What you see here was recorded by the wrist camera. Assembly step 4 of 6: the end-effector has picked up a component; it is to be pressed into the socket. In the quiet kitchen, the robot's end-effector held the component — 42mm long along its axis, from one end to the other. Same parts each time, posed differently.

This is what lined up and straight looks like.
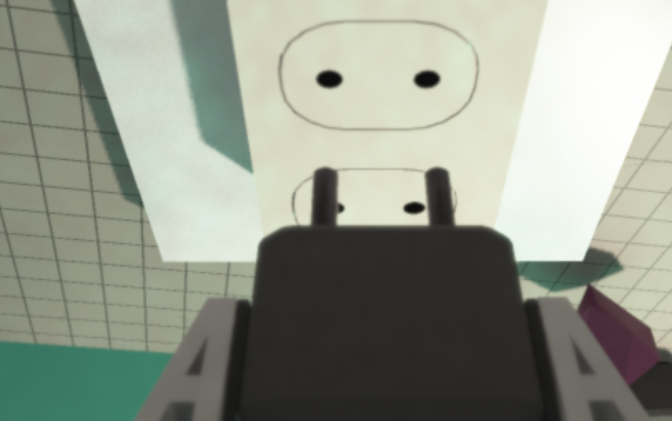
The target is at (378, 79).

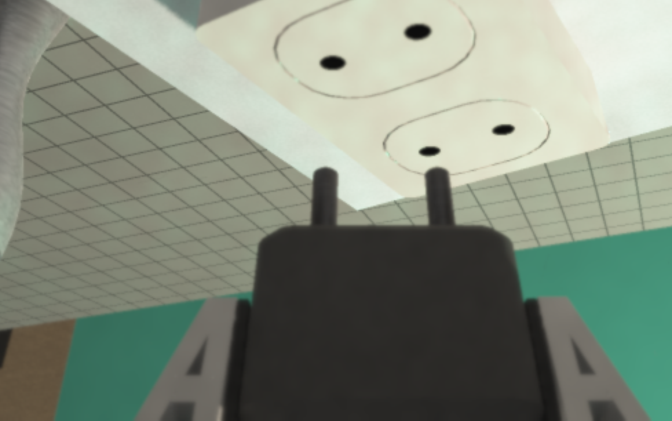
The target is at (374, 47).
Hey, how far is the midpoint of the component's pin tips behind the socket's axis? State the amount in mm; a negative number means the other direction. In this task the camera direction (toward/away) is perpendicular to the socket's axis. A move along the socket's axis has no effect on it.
+0.4
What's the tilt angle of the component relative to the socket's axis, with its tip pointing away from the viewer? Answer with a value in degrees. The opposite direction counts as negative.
+10
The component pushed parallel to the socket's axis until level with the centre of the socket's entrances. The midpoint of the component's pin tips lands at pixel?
(375, 49)
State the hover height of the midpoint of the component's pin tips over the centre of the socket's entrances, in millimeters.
26.0

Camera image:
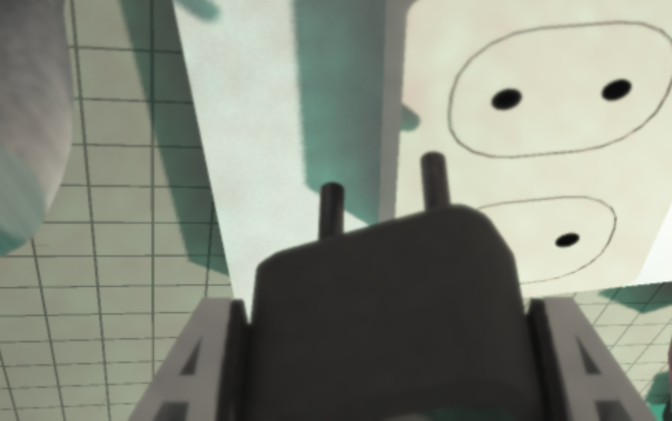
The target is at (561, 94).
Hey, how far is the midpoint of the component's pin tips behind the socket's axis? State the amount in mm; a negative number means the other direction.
+3.1
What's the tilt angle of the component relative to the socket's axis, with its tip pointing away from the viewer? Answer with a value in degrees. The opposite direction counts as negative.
0
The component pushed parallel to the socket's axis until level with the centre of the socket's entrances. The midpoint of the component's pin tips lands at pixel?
(379, 160)
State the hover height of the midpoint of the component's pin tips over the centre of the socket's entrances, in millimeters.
2.6

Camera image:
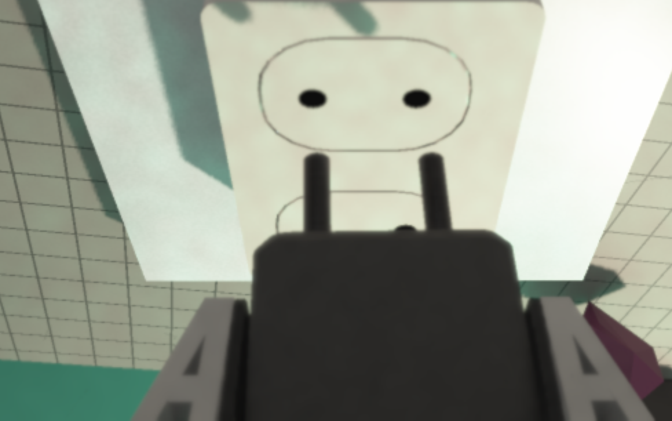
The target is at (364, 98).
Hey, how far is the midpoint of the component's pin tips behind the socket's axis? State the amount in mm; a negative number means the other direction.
-1.5
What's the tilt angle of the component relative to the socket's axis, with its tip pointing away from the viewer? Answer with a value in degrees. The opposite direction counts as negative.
-12
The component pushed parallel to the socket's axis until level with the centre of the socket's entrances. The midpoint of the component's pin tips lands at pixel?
(372, 93)
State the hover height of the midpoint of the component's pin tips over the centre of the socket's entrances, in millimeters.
14.0

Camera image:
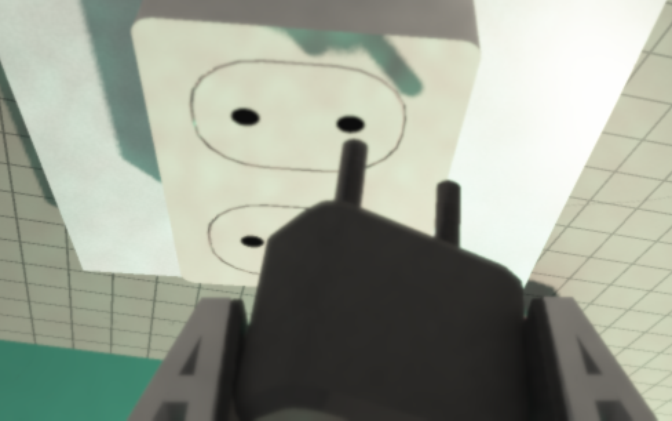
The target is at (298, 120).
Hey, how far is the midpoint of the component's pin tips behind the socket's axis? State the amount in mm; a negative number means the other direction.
-1.9
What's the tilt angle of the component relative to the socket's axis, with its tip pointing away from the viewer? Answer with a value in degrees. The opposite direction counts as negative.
-4
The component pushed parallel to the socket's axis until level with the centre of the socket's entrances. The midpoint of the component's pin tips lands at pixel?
(402, 118)
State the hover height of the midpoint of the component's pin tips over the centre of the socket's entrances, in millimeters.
9.7

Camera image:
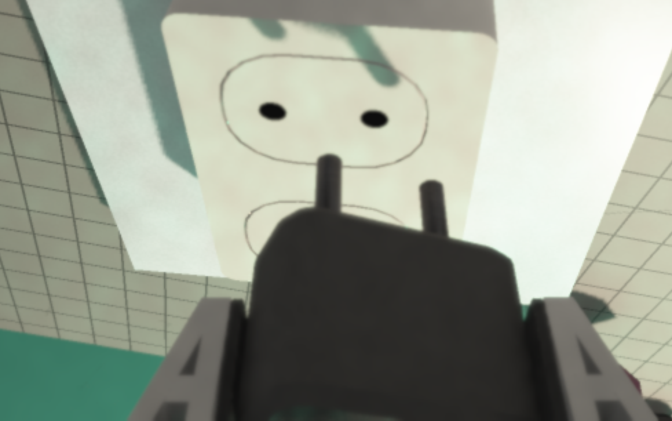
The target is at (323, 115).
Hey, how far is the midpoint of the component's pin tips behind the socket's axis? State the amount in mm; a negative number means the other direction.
-1.3
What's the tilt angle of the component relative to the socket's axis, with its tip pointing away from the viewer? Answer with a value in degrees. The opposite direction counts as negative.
+1
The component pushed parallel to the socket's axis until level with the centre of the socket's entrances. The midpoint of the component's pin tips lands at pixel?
(385, 118)
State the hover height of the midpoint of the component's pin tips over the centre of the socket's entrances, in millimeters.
11.9
